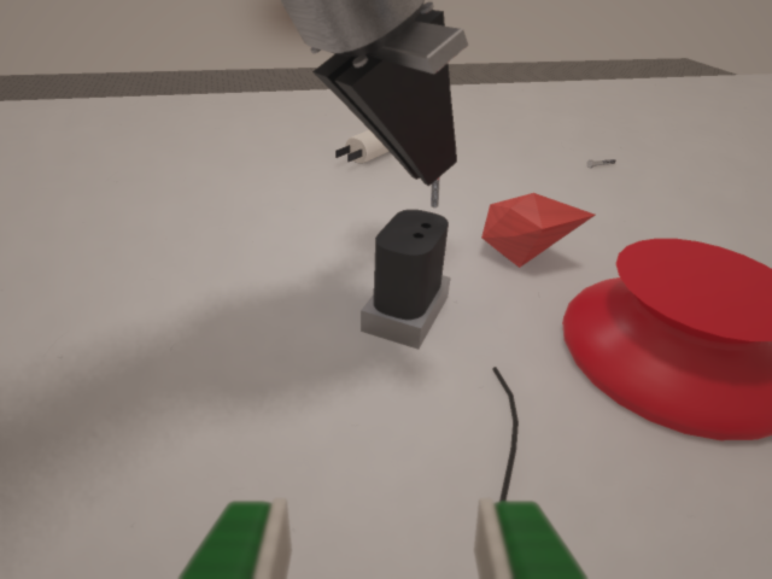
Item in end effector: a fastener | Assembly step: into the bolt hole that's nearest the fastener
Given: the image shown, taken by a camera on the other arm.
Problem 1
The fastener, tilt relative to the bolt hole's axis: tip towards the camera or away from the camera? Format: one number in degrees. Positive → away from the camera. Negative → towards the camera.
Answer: 0
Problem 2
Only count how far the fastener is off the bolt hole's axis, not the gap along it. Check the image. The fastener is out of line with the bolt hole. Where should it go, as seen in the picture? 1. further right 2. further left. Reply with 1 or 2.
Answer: 2
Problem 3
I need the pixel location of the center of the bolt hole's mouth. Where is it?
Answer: (426, 225)
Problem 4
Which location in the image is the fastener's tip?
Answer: (434, 206)
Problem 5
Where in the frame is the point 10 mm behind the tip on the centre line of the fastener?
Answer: (435, 186)
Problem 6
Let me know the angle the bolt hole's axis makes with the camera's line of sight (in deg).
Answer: 61
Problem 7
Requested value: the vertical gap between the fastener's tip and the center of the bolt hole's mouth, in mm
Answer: 10.1
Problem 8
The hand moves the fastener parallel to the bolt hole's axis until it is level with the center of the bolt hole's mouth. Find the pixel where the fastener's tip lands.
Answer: (432, 225)
